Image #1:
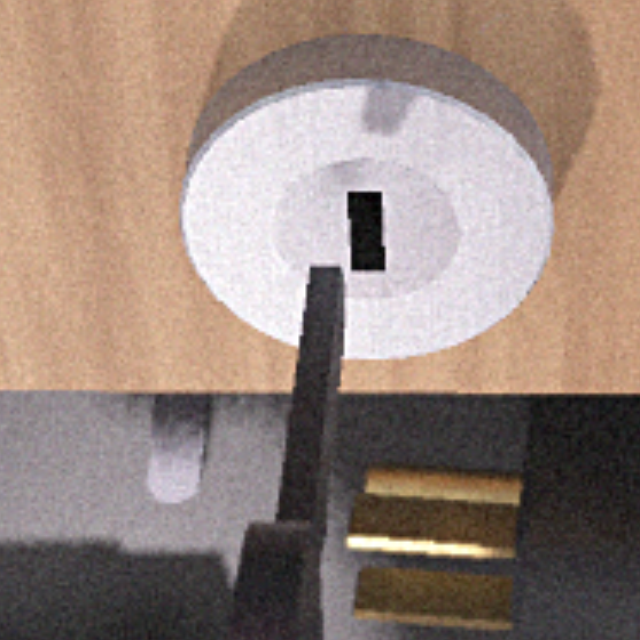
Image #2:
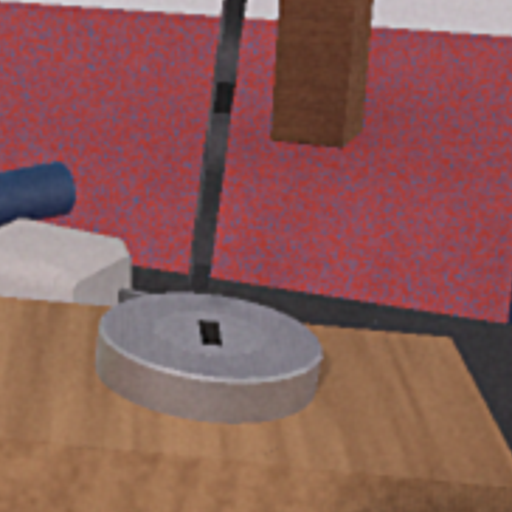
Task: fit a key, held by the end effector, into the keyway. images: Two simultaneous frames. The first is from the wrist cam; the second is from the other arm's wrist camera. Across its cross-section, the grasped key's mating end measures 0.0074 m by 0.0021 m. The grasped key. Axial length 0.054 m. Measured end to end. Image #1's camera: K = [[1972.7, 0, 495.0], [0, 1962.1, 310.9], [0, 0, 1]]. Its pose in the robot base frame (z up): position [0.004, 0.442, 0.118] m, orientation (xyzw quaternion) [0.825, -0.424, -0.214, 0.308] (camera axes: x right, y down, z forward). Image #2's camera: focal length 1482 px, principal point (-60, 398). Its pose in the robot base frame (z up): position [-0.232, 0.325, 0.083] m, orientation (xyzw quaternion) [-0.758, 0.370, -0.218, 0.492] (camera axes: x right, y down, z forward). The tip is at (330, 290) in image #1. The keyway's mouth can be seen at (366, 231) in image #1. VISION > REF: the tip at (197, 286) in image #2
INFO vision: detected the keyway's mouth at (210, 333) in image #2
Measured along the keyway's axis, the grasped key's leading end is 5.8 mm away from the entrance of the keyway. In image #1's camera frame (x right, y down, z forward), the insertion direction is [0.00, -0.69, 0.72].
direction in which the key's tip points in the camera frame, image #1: [-0.01, -0.52, 0.85]

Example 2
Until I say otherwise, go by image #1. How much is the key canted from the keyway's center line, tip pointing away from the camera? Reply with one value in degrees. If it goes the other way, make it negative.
12
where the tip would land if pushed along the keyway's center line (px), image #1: (335, 234)
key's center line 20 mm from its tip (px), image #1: (310, 457)
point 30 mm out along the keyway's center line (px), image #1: (342, 558)

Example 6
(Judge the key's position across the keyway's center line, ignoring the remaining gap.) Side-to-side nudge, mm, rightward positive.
2.2 mm
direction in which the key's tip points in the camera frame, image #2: [-0.09, 0.97, 0.23]
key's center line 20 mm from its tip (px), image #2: (220, 116)

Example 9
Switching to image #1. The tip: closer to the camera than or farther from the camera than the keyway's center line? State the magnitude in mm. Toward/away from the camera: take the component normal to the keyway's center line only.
0.5 mm farther
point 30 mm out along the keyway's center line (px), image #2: (246, 86)
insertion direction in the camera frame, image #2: [-0.06, 0.90, 0.43]
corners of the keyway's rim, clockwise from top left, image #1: (346, 190), (382, 190), (385, 271), (351, 271)
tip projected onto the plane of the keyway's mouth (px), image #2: (191, 332)

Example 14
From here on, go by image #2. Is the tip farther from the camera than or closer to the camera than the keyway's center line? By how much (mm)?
0.5 mm closer
